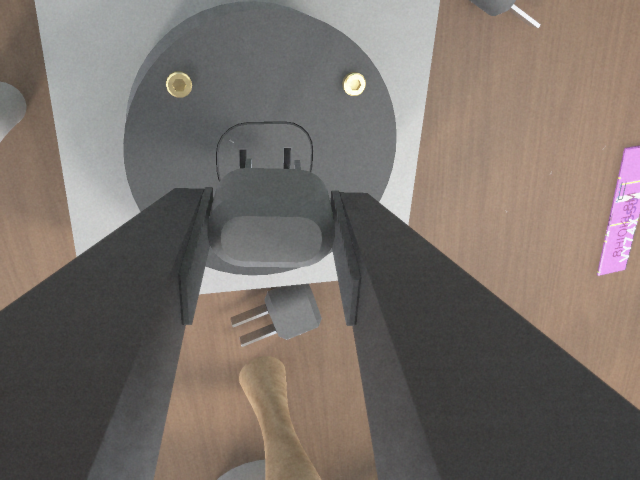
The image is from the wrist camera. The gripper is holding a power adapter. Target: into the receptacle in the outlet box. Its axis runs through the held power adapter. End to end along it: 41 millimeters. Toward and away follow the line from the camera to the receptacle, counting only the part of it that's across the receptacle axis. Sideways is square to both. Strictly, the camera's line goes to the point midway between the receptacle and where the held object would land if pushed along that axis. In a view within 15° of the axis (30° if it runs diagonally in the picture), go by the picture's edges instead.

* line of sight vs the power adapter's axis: 20°
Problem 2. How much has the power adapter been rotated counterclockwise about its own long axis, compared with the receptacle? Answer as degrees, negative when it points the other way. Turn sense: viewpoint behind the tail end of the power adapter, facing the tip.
0
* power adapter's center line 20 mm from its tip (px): (272,199)
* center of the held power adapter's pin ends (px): (272,170)
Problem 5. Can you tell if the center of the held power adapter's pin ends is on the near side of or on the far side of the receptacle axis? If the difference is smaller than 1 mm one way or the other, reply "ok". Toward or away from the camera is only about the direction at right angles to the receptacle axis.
ok
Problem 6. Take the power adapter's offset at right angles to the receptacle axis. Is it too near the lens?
Yes
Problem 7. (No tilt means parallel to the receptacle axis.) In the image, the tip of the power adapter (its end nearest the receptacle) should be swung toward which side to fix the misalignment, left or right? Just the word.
left
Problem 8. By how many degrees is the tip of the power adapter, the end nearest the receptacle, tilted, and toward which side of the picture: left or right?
10° to the right
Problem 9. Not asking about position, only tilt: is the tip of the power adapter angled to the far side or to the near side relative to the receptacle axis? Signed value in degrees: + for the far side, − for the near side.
6
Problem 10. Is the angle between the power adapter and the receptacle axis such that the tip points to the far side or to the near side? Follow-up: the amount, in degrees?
6° to the far side
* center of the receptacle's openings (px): (265,160)
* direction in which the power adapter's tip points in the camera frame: [-0.07, -0.46, 0.89]
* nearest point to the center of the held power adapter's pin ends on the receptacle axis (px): (272,173)
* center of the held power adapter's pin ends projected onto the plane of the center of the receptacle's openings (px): (265,157)
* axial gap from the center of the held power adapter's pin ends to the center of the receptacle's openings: 10.3 mm
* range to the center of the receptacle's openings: 16.1 cm
